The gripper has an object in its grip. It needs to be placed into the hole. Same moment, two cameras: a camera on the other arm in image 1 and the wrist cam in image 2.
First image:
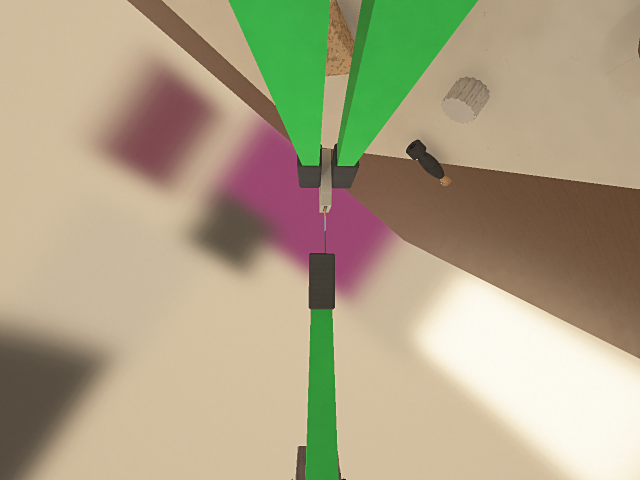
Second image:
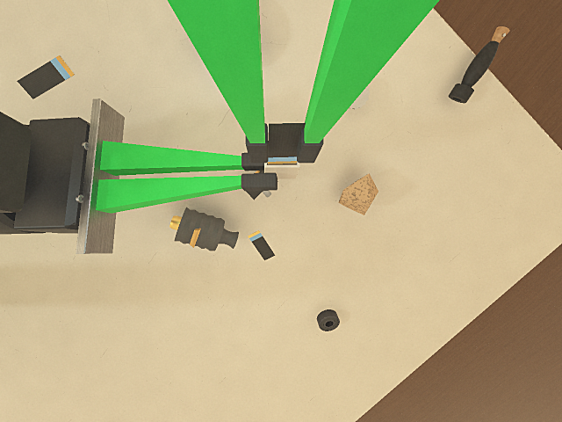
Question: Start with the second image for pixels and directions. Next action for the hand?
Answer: Roll the object 2.1° clockwise, as seen from its tail end. Then guide it straight in.
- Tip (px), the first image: (325, 209)
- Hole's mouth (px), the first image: (324, 209)
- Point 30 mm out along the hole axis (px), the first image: (324, 275)
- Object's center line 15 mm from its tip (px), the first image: (325, 242)
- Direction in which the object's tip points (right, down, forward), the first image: [0.00, -1.00, 0.03]
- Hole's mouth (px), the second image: (281, 163)
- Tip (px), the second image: (282, 163)
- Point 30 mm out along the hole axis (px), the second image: (285, 141)
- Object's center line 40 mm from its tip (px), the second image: (288, 131)
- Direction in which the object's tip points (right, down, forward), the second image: [-0.06, 0.16, 0.99]
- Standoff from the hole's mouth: 0 mm
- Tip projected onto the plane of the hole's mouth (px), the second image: (282, 163)
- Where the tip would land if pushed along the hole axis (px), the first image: (325, 209)

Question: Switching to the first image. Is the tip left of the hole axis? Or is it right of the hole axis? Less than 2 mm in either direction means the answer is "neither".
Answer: neither
